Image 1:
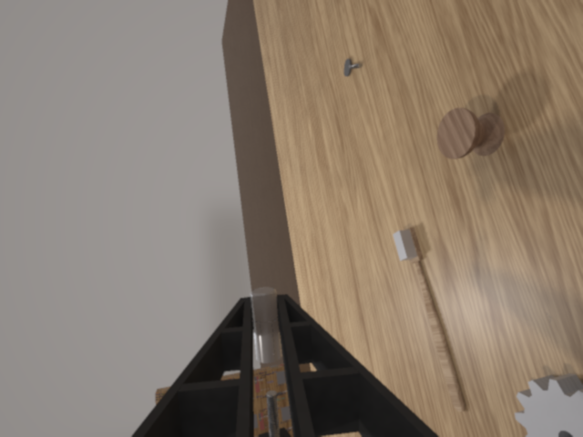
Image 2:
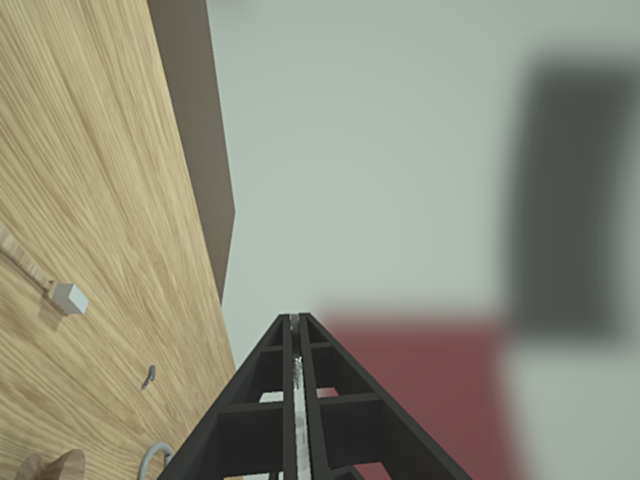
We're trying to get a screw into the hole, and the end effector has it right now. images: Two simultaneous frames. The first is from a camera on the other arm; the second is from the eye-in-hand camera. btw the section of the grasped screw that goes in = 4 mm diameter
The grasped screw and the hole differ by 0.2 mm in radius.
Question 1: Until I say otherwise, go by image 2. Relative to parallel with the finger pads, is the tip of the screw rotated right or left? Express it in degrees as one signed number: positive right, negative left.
-2
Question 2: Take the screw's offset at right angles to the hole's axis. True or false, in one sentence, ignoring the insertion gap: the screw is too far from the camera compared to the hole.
True, it is too far from the camera.
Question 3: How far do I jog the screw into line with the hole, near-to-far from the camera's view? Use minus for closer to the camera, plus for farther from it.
-3.4 mm
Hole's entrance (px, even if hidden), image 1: [268, 356]
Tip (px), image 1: [271, 392]
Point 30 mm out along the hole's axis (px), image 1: [275, 434]
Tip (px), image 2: [295, 386]
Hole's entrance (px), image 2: [298, 421]
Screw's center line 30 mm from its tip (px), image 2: [295, 322]
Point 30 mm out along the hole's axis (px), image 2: [296, 365]
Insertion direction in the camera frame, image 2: [-0.01, 0.87, 0.49]
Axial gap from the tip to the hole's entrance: 15.7 mm
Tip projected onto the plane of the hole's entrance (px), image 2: [296, 414]
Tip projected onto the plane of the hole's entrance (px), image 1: [268, 352]
